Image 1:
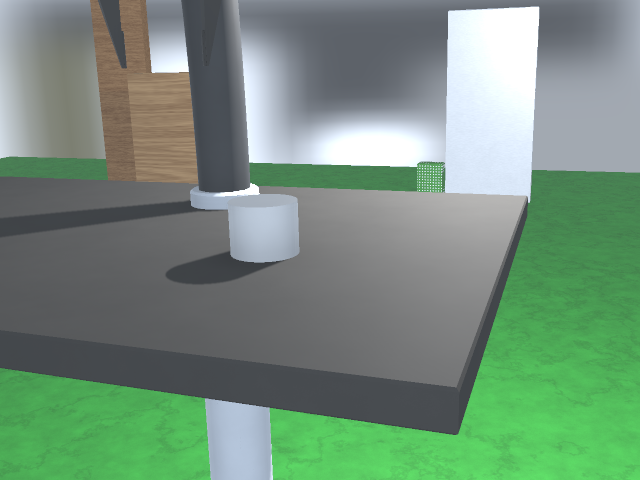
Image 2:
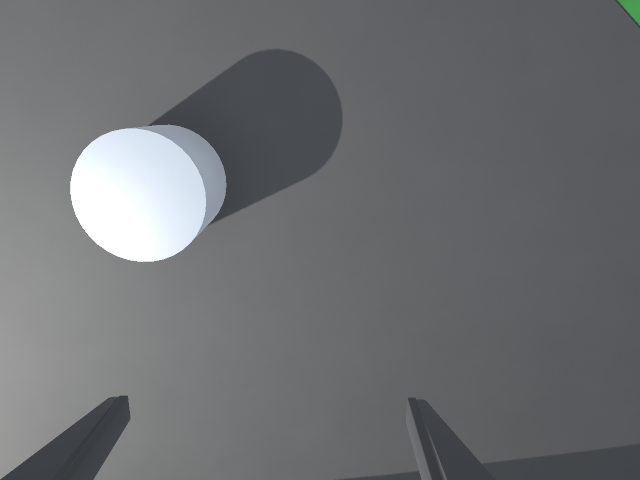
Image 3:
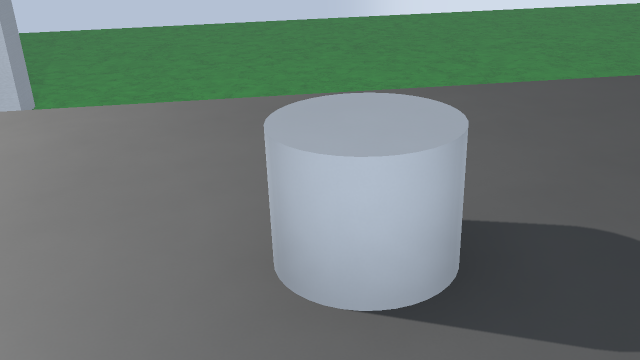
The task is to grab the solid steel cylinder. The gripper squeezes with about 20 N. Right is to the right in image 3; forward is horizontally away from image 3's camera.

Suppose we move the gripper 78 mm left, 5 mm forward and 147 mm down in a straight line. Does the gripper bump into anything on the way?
No.
